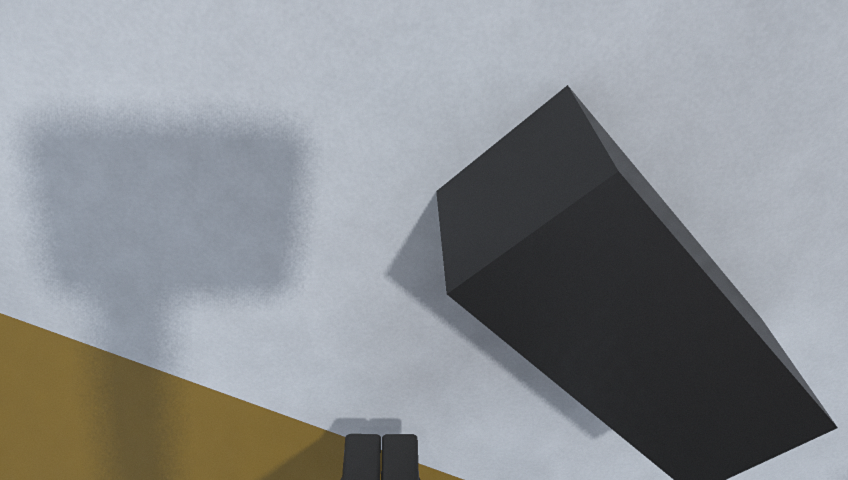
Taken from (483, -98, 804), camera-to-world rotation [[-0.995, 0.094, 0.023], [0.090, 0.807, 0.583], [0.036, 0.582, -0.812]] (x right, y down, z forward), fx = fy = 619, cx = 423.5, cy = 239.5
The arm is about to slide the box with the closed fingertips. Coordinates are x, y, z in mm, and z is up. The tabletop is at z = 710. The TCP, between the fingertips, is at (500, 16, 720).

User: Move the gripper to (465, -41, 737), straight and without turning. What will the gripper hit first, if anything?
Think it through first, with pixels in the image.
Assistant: Path of the gripper's tip: (381, 445) to (576, 280)
Height above the table: 10 mm to 27 mm
After 44 mm, a finger hits the box at (547, 373).
Answer: The box

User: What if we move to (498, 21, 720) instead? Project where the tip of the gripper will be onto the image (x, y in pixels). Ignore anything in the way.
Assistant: (392, 459)
